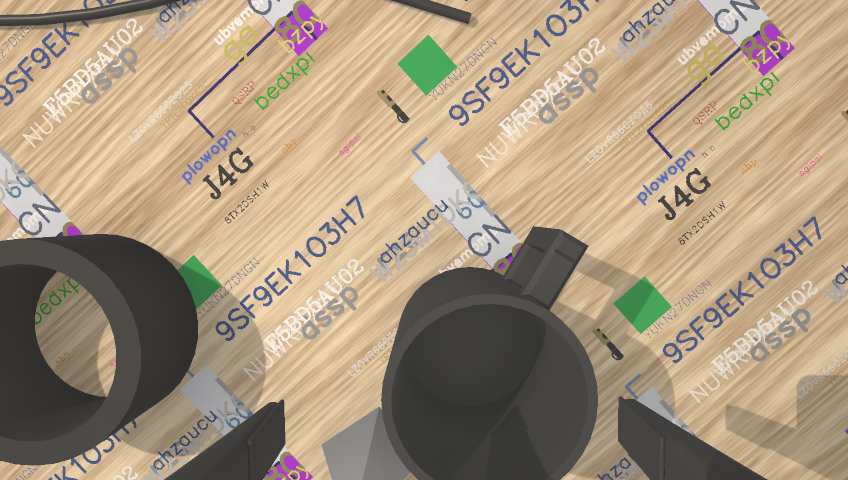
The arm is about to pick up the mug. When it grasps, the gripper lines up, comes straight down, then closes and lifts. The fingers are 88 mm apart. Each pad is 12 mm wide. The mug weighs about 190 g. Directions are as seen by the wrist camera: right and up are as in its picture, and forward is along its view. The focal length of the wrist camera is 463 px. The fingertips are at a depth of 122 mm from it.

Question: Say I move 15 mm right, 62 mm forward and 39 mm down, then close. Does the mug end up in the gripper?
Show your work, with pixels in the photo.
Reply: Open fingertips: (370, 458) and (591, 457)
Their height above the table: 58 mm
Way in: clear.
The fingers overlap it by 22 mm from their tips.
They meet a corner or a slope.
That's too steep for friction to hold.
Answer: No

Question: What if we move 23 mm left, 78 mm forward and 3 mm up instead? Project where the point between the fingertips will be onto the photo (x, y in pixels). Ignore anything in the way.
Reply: (387, 343)

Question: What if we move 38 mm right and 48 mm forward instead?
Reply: (546, 369)

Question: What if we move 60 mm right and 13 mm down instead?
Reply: (678, 469)

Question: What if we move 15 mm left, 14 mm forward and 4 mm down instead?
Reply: (398, 414)

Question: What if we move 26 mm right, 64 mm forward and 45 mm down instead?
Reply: (505, 469)

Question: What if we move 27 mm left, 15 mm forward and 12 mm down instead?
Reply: (357, 439)

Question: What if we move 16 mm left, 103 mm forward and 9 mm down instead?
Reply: (404, 355)
